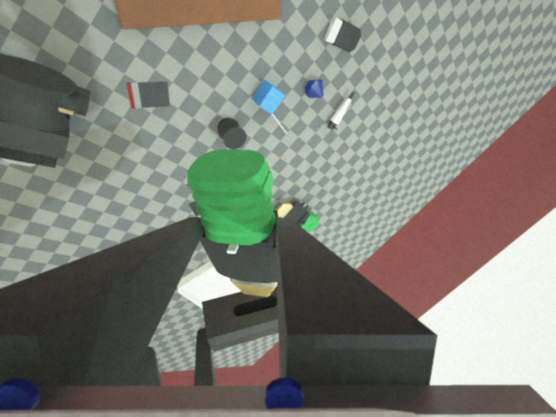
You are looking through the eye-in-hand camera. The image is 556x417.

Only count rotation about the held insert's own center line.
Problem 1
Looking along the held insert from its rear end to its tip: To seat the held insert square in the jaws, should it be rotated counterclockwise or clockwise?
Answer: counterclockwise

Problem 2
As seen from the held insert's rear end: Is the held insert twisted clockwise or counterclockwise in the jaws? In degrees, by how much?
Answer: clockwise, 13 degrees

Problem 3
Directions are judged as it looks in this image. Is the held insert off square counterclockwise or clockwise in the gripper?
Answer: clockwise
